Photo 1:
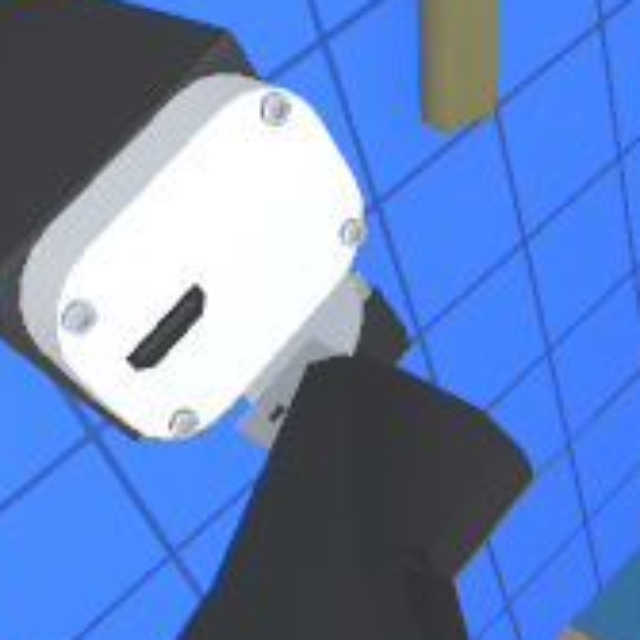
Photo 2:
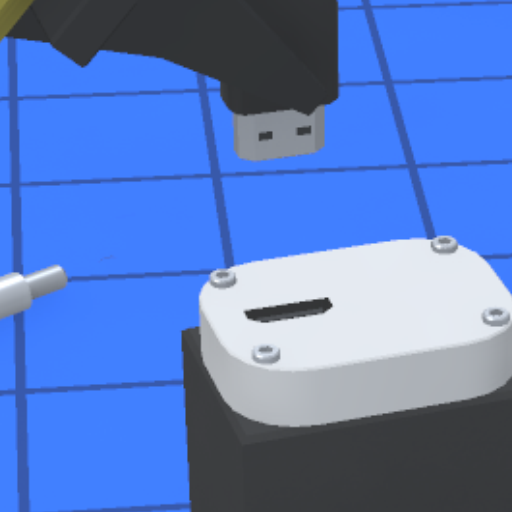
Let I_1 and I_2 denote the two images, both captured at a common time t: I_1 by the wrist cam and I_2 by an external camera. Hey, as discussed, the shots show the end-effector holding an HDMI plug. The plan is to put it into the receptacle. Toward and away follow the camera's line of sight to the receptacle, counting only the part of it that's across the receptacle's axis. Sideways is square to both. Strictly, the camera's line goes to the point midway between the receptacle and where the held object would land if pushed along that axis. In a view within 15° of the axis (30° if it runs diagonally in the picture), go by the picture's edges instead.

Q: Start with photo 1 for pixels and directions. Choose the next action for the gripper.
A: Move the HDMI plug 1 mm toward the bottom of the picture and 3 mm further from the camera. Then push it straight in.
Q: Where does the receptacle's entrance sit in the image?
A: x=170, y=330
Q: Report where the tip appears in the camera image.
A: x=280, y=390
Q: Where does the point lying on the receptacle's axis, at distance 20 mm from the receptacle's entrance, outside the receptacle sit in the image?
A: x=257, y=384
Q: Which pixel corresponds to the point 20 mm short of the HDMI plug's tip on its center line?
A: x=394, y=459
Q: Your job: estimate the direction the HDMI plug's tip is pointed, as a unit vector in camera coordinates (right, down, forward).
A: [-0.66, -0.38, 0.65]
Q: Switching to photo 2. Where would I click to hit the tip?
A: x=281, y=151
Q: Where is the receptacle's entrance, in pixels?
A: x=289, y=311
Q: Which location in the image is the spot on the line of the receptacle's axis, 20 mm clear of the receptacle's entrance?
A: x=287, y=200
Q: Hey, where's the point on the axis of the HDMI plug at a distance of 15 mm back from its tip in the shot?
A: x=278, y=63
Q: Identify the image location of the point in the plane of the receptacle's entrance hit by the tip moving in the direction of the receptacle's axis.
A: x=285, y=301
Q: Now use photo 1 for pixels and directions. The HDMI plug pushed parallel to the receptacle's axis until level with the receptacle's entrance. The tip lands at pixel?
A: x=158, y=316
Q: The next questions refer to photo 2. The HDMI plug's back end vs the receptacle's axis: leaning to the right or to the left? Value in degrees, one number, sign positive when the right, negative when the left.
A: 0
